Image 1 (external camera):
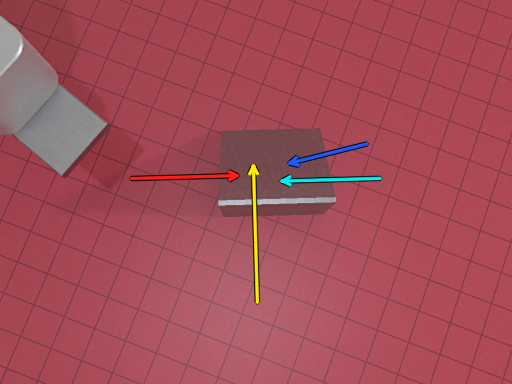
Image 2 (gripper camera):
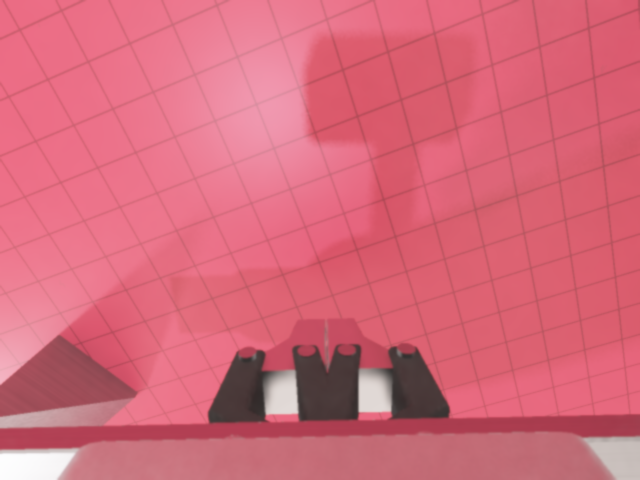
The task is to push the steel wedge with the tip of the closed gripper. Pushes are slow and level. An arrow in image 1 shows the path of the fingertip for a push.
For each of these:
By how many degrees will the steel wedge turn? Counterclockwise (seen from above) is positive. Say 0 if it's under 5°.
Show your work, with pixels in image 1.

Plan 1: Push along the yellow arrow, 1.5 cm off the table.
Center of mass: (273, 179)
Path: (257, 302) to (253, 165)
Looking along the push, its line passes 0.9 cm left of the center of mass.
Pushing on the left turns it clockwise.
Answer: -41
